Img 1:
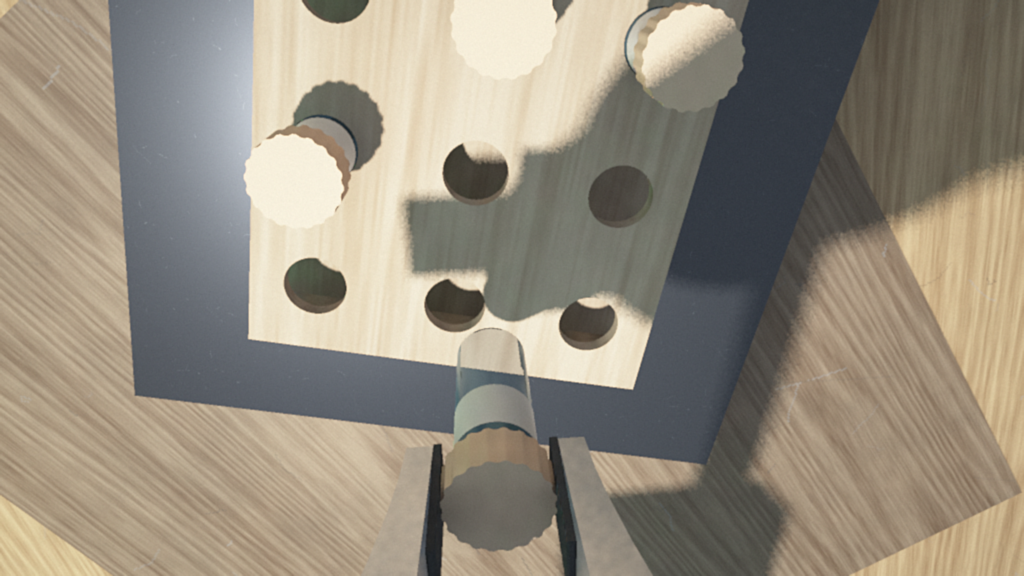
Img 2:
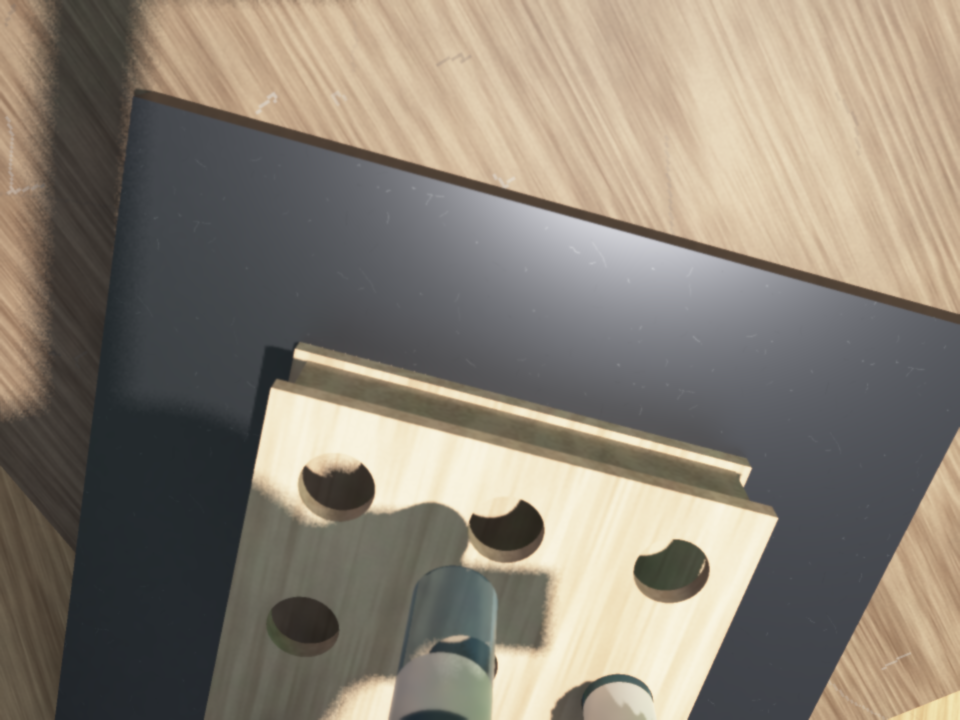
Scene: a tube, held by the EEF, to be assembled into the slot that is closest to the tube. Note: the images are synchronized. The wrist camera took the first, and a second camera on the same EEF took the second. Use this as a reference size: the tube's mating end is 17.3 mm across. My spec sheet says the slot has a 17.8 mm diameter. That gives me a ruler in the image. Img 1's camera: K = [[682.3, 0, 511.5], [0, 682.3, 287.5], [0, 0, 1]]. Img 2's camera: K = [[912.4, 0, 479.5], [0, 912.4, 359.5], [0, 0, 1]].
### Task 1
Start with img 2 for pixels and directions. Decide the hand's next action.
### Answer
Move the tube 0.0103 m right and 0.0007 m away from the camera. Then guide it straight in.
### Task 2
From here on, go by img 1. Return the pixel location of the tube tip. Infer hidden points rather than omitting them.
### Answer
(490, 355)
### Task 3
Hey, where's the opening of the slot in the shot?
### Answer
(454, 305)
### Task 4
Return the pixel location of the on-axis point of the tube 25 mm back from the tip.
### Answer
(493, 412)
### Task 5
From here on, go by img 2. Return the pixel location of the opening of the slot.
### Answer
(506, 530)
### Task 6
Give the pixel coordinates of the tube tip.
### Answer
(455, 598)
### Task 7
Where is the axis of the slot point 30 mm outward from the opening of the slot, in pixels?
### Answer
(505, 610)
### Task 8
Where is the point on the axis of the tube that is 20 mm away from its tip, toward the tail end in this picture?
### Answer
(446, 666)
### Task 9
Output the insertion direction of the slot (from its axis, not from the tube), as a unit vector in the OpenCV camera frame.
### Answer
[0.03, -0.36, 0.93]
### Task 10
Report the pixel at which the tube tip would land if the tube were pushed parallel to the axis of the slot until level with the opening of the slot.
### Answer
(461, 525)
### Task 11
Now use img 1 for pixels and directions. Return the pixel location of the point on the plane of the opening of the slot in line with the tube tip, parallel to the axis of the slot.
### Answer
(490, 306)
